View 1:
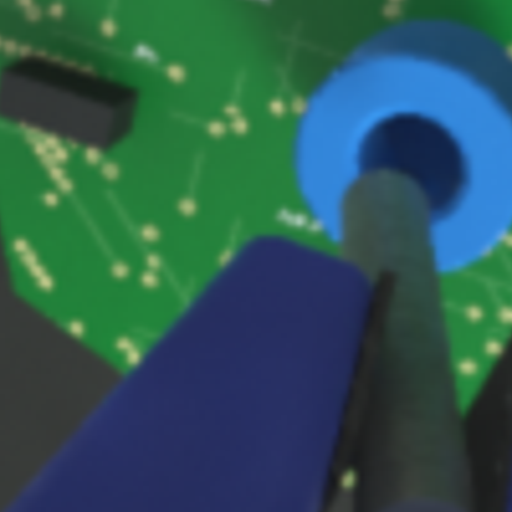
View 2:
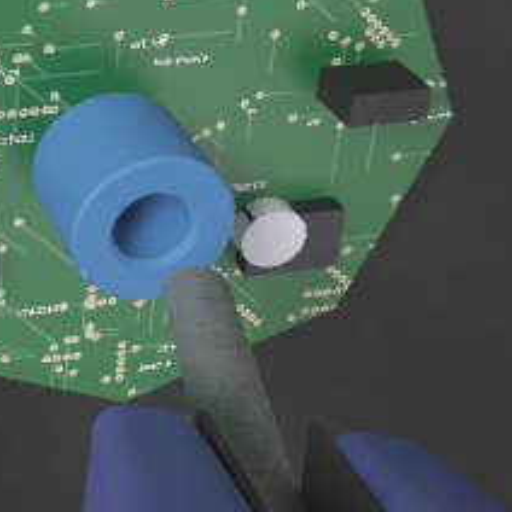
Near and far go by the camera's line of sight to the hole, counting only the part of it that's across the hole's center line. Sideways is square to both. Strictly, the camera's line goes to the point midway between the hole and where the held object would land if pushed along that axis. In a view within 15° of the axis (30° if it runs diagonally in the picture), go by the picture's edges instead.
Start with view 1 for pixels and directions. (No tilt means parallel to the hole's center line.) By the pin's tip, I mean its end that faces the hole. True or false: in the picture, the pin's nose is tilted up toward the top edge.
True
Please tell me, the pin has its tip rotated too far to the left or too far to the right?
Too far to the left.
